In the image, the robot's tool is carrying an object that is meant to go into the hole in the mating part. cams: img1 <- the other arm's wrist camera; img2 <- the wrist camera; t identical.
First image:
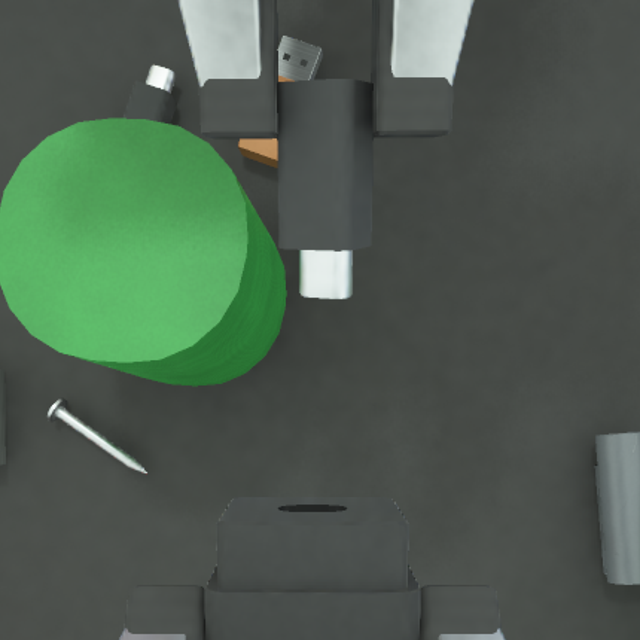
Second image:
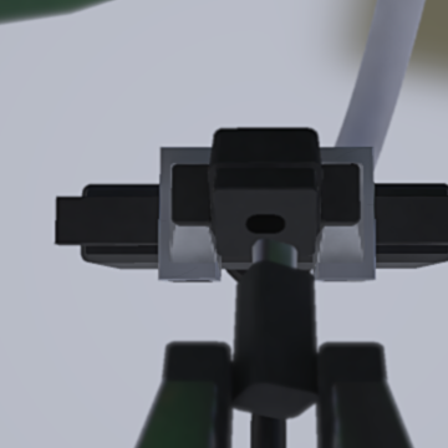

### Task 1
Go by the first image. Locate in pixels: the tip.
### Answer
(325, 295)
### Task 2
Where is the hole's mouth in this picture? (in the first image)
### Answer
(312, 508)
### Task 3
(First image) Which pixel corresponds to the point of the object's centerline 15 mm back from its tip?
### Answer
(325, 187)
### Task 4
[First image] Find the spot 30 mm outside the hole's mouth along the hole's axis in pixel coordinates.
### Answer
(312, 271)
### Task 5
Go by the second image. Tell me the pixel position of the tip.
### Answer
(275, 248)
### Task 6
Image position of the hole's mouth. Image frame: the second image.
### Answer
(265, 224)
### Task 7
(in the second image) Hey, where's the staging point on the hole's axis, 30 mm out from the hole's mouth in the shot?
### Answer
(264, 321)
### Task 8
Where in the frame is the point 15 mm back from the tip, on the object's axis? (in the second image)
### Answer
(274, 324)
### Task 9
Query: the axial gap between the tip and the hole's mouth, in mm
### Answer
28.5
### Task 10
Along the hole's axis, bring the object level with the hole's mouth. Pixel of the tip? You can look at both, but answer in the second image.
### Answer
(274, 161)
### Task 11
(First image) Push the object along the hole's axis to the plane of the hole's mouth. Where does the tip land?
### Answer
(325, 490)
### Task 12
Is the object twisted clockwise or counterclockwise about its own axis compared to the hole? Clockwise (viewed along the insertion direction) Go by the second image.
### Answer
clockwise
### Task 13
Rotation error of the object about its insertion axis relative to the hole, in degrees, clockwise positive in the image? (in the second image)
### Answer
+26
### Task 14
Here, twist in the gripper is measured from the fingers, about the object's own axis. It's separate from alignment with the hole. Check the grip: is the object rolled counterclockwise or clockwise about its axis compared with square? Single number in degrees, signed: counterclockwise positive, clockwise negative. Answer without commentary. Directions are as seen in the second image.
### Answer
-26
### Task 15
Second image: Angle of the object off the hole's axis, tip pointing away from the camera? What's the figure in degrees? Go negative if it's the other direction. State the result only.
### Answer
-14
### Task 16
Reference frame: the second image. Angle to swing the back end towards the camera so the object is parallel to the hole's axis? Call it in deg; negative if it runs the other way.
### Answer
14
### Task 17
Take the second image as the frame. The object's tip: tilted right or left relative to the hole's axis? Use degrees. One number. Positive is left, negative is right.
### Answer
0
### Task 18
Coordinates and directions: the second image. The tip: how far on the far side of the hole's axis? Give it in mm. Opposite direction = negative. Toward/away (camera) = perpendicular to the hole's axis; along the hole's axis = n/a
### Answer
-16.3
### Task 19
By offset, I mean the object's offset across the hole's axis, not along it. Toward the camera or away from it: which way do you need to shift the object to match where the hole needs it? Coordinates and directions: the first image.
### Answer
Toward
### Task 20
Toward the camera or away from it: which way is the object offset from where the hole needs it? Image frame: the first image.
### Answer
Away
